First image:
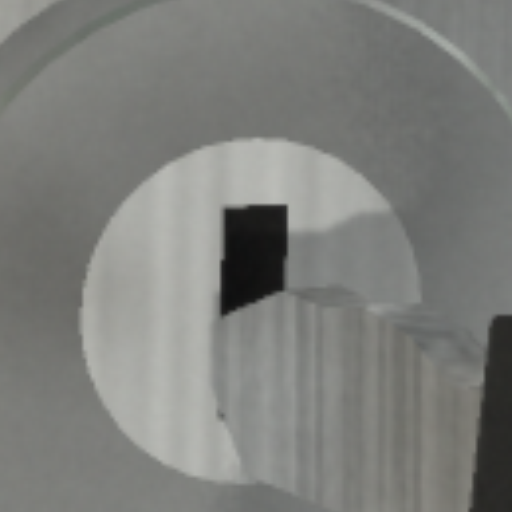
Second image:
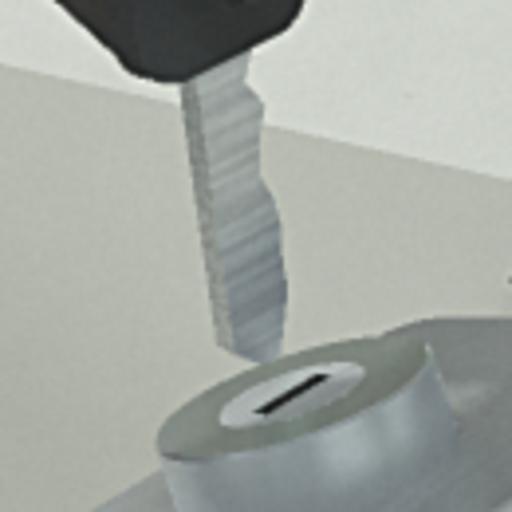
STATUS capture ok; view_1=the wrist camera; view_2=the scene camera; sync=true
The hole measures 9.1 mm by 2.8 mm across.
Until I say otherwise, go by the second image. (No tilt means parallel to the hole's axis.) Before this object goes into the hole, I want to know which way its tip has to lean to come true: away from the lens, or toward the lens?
Toward the lens
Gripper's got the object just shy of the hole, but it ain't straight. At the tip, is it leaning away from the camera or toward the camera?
Away
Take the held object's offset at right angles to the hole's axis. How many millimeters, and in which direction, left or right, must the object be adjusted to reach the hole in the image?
1.6 mm, right
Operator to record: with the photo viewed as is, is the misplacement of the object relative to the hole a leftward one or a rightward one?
Leftward
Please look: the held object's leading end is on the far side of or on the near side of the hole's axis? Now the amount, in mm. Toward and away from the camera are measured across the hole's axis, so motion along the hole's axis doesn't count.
far side, 0.8 mm
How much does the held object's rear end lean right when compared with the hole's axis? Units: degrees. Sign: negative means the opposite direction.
10.0
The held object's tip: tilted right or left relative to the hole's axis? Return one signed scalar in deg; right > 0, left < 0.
-10.0
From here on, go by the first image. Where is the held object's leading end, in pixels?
x=238, y=351
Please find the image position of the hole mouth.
x=252, y=311
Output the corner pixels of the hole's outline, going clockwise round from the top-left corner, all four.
x=222, y=205, x=287, y=204, x=282, y=416, x=217, y=418
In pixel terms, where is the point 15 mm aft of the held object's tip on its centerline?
x=425, y=416
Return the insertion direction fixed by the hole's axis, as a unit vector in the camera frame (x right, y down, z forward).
[-0.22, -0.08, 0.97]
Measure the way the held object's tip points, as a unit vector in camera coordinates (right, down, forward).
[-0.46, -0.06, 0.89]
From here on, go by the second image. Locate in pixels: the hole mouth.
x=291, y=394
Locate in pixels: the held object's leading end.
x=261, y=357
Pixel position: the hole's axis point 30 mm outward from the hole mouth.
x=193, y=108
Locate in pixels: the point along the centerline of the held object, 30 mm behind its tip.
x=221, y=73
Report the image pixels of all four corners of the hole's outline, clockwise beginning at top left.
x=249, y=414, x=314, y=374, x=333, y=375, x=268, y=415
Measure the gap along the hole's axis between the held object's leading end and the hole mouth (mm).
4.3 mm
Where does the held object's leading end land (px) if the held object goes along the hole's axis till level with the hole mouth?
x=275, y=397
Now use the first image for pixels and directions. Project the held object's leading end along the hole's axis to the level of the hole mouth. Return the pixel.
x=215, y=330
